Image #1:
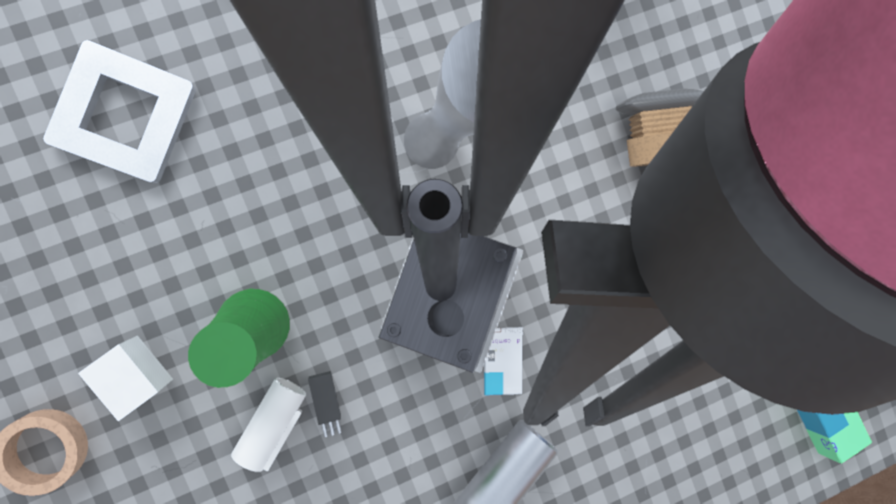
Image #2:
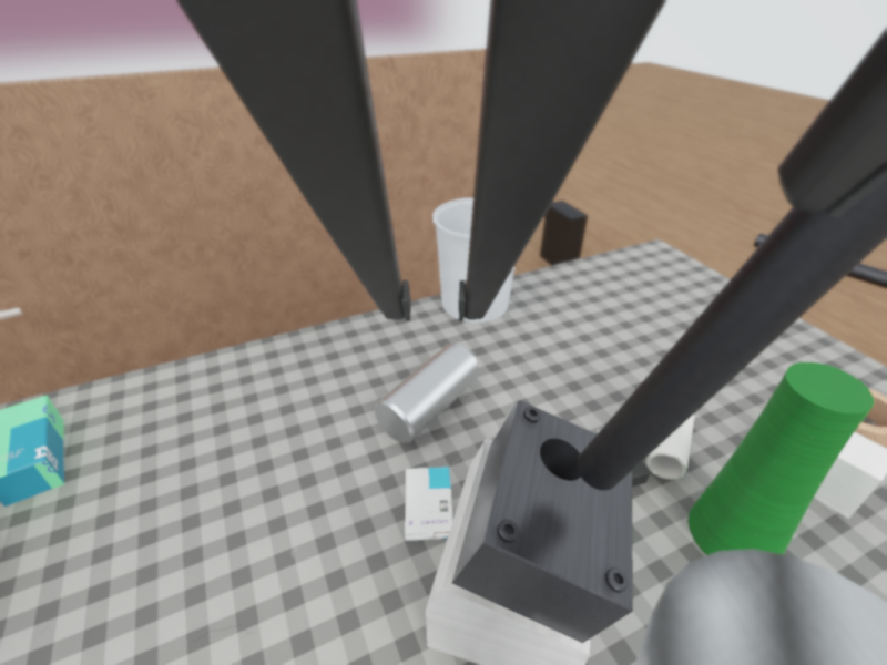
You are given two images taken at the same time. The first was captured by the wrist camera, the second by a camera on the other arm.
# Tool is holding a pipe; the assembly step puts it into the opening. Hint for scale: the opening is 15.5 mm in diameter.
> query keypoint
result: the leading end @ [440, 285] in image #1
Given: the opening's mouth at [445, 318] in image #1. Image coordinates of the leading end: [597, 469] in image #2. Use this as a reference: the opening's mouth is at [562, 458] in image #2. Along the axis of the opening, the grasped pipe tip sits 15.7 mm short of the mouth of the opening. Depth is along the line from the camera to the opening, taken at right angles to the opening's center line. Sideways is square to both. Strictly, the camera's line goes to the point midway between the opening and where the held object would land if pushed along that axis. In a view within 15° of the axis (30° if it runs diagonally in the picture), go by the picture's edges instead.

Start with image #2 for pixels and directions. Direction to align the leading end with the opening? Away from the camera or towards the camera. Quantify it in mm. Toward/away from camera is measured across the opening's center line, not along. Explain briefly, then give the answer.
Leading end at [597, 469], opening at [562, 458]
Gap along the axis ≈ 15.7 mm
Pushed straight in, it lands at [572, 497]
Its miss has a component of 21.9 px towards the camera
Scale that way ≈ 2.37 px/mm
Offset = 21.9 / 2.37 = 9.2 mm
=> 9.2 mm away
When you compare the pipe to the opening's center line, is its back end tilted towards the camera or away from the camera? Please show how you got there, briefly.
If it were straight, the pipe would be seen about 46° from end-on
It's seen about 37° from end-on
Its back end leans 46 - 37 = 9° towards the camera, so its leading end points away from the camera
=> towards
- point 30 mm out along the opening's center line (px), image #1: [436, 319]
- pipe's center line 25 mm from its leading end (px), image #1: [439, 274]
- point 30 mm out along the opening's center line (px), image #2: [609, 400]
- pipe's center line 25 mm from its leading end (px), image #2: [641, 424]
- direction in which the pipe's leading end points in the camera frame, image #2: [-0.18, 0.64, 0.75]
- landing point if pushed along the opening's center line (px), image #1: [445, 286]
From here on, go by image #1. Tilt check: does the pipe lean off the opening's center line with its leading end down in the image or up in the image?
down
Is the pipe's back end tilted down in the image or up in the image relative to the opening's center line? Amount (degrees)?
7° up
